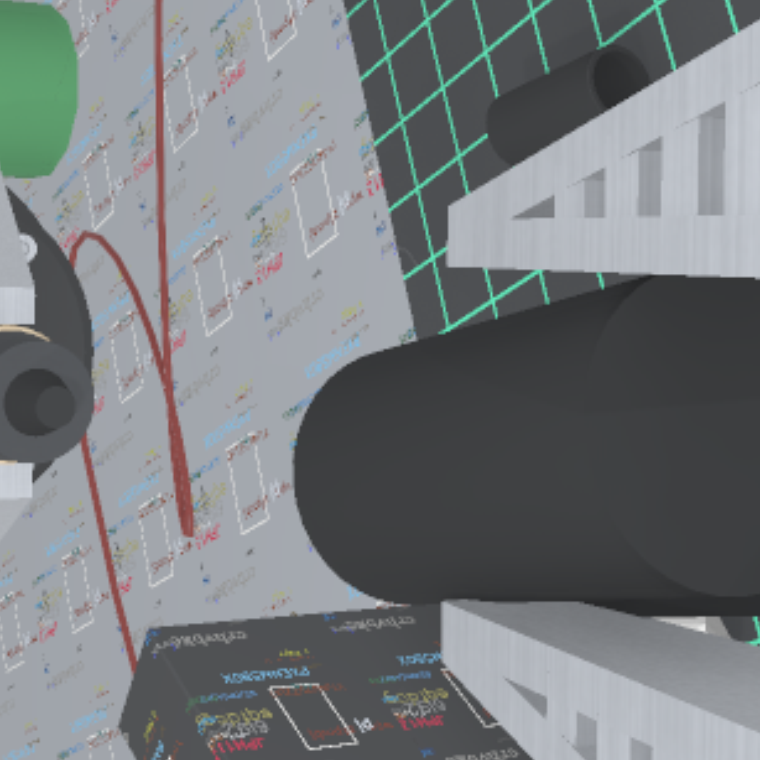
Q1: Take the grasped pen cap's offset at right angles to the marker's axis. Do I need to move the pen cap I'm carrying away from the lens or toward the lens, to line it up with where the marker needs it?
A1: I need to move it toward the lens.
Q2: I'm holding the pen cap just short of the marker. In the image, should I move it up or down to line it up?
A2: down
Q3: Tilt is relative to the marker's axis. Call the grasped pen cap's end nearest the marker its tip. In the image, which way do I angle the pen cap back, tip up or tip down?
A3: Tip up
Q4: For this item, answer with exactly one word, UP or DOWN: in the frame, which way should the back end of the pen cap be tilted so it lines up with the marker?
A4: DOWN
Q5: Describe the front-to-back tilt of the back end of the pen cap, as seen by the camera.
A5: Leaning toward the camera
